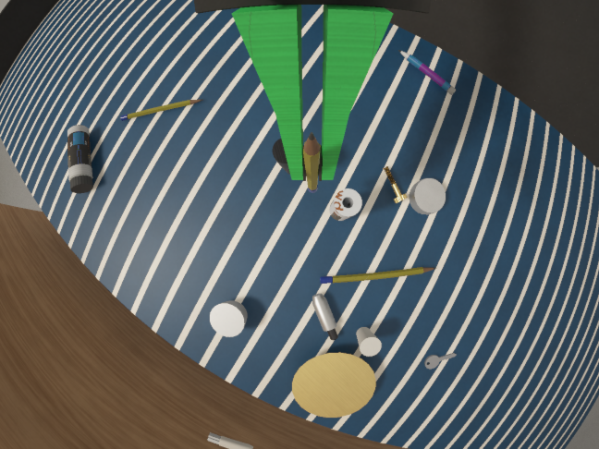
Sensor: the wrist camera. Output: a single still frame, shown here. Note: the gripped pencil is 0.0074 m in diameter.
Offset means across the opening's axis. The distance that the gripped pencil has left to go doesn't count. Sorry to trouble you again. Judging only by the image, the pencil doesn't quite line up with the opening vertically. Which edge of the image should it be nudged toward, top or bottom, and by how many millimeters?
Bottom, 10 mm
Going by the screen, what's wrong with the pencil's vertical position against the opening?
It's high
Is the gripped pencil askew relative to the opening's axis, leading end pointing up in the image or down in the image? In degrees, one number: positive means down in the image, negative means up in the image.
-1
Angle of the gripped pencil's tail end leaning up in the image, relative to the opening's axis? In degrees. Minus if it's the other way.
-1
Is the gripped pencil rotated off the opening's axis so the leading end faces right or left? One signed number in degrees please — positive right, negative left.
0
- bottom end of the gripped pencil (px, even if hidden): (312, 188)
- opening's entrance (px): (348, 202)
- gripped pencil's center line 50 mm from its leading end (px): (312, 176)
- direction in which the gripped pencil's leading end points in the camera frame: [0.00, 0.20, 0.98]
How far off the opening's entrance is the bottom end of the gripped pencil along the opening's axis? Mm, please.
Unclear from nearly end-on: roughly 0 to 21 mm. A look from the side would settle it.
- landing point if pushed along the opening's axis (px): (312, 190)
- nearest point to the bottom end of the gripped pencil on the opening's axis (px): (349, 201)
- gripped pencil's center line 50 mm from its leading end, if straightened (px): (312, 174)
